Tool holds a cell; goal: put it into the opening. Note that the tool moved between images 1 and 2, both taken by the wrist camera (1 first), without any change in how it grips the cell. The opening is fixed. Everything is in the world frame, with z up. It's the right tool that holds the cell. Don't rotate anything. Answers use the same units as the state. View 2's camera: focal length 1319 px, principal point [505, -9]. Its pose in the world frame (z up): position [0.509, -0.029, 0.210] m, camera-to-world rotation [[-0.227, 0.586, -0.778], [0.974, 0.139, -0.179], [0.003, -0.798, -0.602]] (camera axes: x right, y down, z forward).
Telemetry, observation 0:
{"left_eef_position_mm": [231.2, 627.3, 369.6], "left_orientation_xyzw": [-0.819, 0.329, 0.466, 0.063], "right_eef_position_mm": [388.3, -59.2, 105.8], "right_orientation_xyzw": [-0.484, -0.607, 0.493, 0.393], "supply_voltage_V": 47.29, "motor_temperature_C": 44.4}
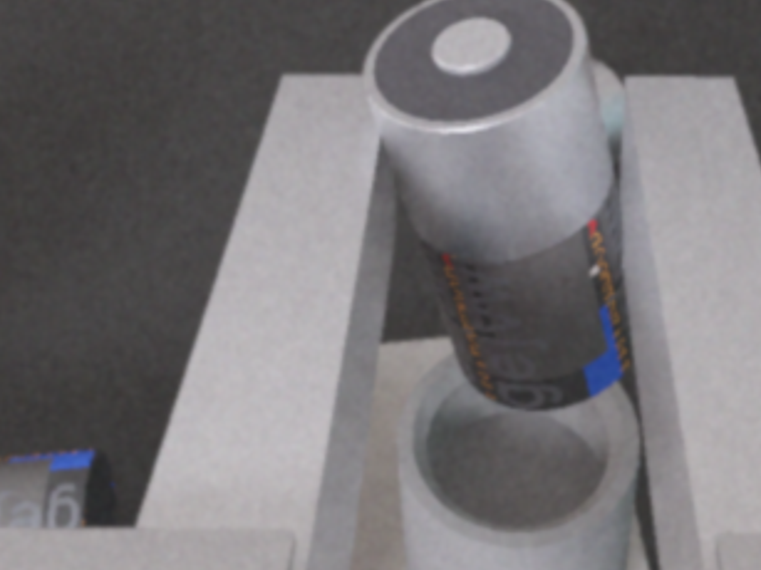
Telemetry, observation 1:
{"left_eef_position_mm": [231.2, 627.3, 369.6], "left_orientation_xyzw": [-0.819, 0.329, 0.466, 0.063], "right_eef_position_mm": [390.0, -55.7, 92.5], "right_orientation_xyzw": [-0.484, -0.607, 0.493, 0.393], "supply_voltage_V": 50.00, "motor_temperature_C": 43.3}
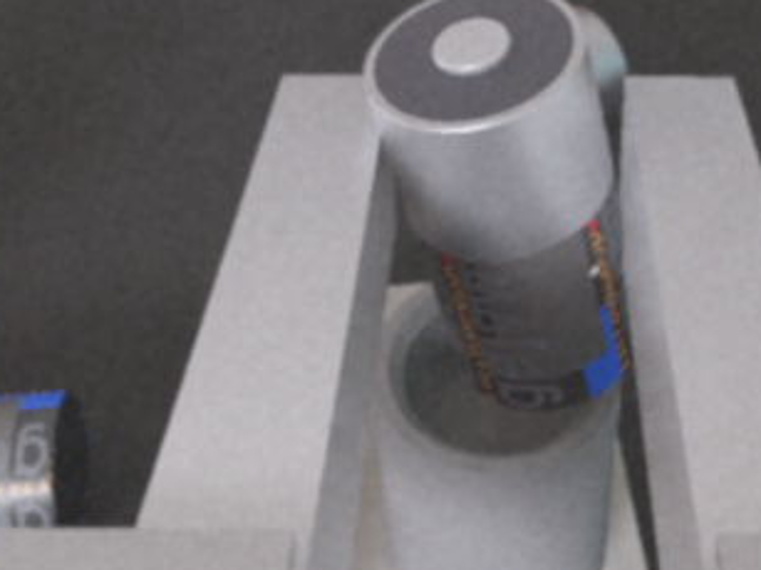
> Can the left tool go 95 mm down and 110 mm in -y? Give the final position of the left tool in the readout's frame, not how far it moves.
[231.2, 517.3, 274.6]

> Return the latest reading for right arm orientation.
[-0.484, -0.607, 0.493, 0.393]
